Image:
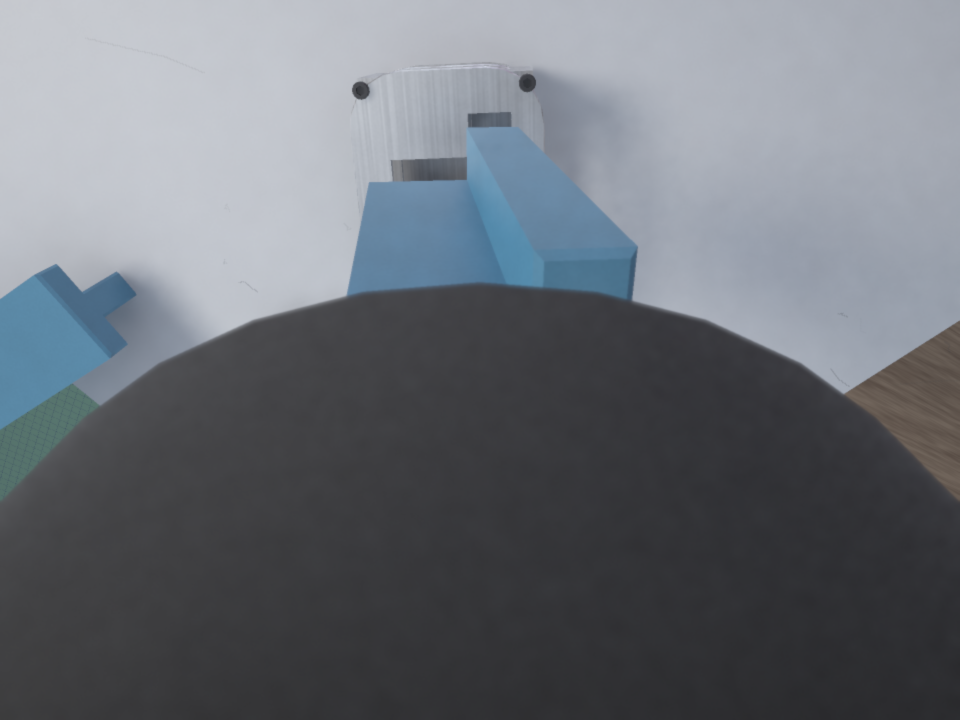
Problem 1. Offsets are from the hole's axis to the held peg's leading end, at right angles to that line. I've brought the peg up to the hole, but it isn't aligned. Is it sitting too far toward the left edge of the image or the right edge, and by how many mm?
The right edge, 0.9 mm
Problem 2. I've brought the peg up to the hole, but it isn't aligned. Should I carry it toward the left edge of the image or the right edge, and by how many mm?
The left edge, 0.9 mm
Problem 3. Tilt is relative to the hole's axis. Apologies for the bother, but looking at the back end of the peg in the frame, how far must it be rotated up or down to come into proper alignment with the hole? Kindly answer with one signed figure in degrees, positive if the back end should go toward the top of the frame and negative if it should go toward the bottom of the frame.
+2°
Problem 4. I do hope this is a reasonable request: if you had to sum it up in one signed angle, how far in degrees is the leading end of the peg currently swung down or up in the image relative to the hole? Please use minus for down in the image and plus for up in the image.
+2°
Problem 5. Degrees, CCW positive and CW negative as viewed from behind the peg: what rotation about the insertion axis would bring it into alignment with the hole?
3°
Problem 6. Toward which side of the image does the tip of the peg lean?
Left
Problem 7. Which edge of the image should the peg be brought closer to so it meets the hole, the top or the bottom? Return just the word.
bottom
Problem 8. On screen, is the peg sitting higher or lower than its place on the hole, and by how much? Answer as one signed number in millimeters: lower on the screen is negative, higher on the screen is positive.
+1.4 mm
